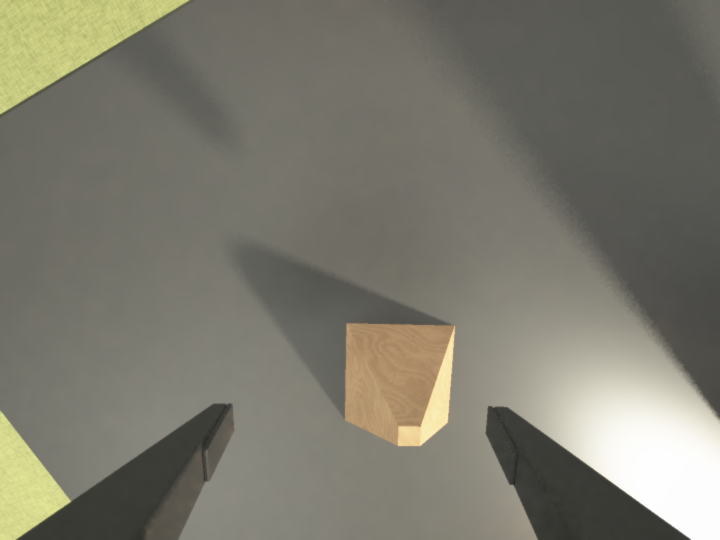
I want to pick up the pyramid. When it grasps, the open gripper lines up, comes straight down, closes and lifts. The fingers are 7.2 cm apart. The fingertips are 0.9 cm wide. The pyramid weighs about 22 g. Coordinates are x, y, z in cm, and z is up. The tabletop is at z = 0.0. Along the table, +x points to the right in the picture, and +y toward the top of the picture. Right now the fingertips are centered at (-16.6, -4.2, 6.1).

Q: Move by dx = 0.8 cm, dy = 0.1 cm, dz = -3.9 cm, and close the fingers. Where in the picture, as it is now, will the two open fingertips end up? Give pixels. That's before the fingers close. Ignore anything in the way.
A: (285, 356) and (479, 358)

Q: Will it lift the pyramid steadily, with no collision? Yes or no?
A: No

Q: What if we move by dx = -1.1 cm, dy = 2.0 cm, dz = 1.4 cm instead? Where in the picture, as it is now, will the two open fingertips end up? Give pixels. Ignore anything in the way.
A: (166, 374) and (463, 377)

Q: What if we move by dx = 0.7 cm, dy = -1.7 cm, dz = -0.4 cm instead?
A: (263, 459) and (502, 462)

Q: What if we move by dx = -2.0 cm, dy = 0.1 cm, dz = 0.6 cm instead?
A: (152, 425) and (417, 428)

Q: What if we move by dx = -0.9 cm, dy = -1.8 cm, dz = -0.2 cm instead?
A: (211, 466) and (451, 469)

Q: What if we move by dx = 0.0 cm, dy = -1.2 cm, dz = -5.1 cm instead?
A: (272, 373) and (449, 375)

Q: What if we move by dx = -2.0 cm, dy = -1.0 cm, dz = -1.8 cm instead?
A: (191, 412) and (409, 414)

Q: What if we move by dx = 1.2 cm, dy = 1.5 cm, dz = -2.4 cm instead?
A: (288, 335) and (505, 338)

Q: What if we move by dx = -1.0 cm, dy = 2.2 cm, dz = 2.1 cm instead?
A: (153, 381) and (473, 384)
